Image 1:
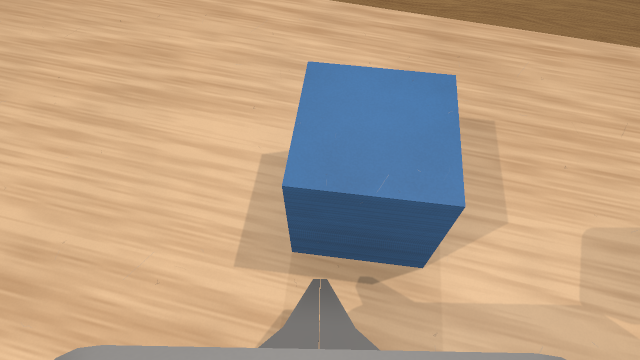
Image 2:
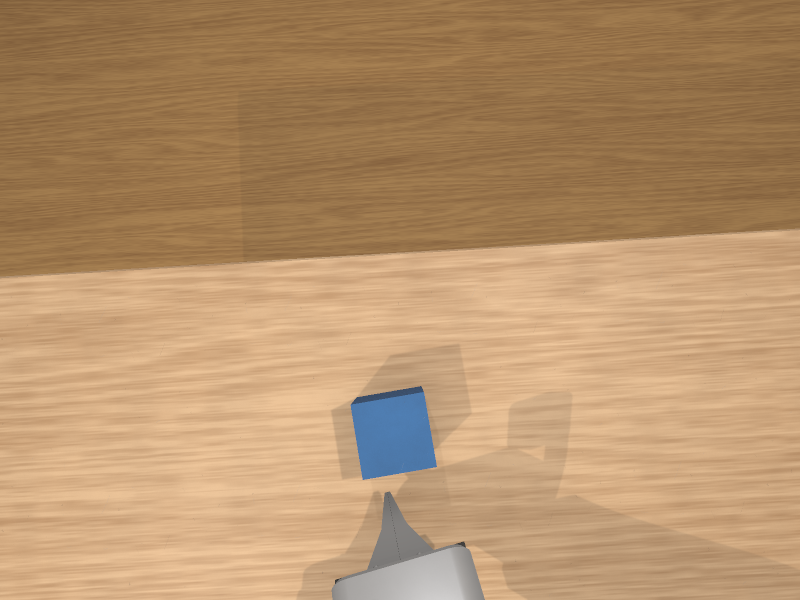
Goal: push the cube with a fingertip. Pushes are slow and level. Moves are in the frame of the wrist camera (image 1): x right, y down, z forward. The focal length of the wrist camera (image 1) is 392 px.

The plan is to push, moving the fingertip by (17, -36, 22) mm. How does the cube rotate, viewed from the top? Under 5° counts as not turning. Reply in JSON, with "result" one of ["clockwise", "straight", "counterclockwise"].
{"result": "straight"}

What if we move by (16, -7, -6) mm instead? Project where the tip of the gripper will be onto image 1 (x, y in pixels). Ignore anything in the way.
(364, 267)

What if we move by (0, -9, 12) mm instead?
(320, 254)

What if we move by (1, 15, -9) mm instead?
(323, 333)

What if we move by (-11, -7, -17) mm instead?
(287, 275)

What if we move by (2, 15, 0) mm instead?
(326, 322)

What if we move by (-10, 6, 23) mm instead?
(297, 283)
